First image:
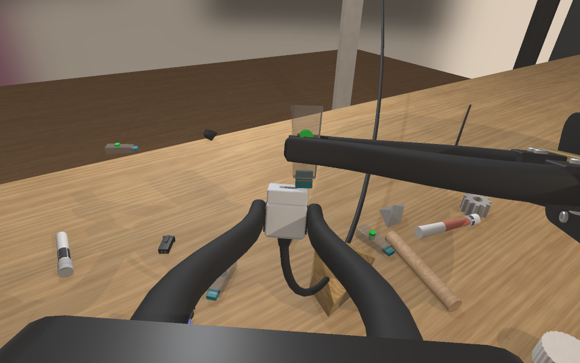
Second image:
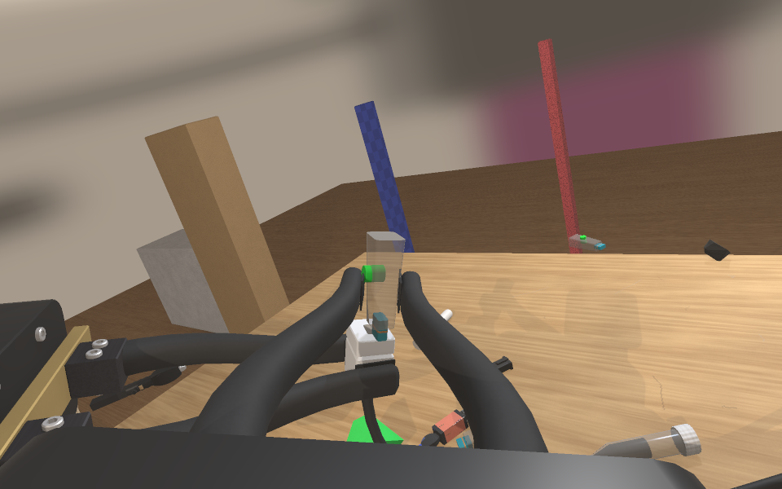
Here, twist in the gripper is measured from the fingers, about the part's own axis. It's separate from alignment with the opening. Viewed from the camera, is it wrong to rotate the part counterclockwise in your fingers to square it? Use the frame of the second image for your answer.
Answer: Yes
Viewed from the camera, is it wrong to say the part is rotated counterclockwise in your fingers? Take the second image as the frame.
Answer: No
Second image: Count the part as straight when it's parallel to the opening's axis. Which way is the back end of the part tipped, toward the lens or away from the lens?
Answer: Away from the lens
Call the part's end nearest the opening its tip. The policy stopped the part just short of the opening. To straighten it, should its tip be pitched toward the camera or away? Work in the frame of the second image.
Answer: Its tip should be pitched away from the camera.
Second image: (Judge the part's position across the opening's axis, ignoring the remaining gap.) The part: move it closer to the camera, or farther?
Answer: Farther
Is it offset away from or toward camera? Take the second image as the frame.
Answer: Toward
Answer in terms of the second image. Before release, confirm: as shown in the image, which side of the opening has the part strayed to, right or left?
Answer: Right
